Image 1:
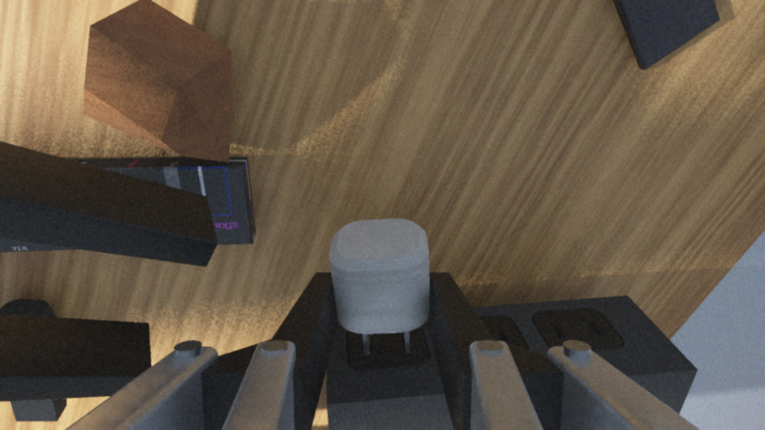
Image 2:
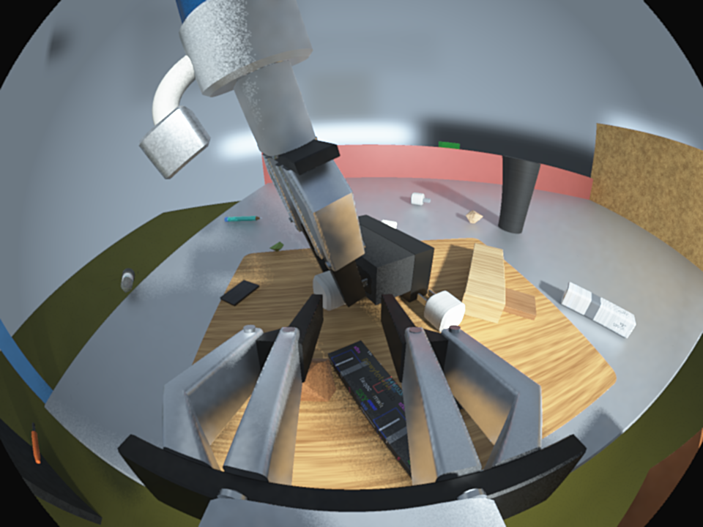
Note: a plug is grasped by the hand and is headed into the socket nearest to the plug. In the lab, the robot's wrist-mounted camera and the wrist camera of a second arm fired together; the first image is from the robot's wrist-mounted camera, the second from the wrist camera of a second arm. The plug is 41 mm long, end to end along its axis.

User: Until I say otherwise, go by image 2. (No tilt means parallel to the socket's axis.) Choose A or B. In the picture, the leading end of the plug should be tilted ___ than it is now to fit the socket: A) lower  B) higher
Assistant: A
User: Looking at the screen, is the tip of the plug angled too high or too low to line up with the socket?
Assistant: Too high
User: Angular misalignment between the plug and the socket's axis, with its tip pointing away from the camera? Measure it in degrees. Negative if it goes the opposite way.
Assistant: +3
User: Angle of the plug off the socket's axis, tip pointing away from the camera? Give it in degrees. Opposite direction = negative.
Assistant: +3
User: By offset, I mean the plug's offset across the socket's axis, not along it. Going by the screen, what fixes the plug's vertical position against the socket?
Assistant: Bring it lower
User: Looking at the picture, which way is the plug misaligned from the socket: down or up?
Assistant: Up
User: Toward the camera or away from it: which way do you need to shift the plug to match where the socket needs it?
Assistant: Away
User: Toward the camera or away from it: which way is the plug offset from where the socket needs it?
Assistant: Toward
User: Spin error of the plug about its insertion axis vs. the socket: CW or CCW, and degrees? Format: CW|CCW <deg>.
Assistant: CW 6
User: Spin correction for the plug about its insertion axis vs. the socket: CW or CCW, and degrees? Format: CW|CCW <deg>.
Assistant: CCW 6
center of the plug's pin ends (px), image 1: [387, 347]
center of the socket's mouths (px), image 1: [387, 345]
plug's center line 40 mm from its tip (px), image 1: [378, 241]
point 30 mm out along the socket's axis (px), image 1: [387, 267]
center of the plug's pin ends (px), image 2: [362, 277]
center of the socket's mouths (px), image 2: [363, 279]
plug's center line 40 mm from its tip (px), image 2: [320, 293]
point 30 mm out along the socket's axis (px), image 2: [331, 290]
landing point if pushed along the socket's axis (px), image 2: [363, 277]
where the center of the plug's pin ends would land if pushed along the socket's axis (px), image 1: [387, 349]
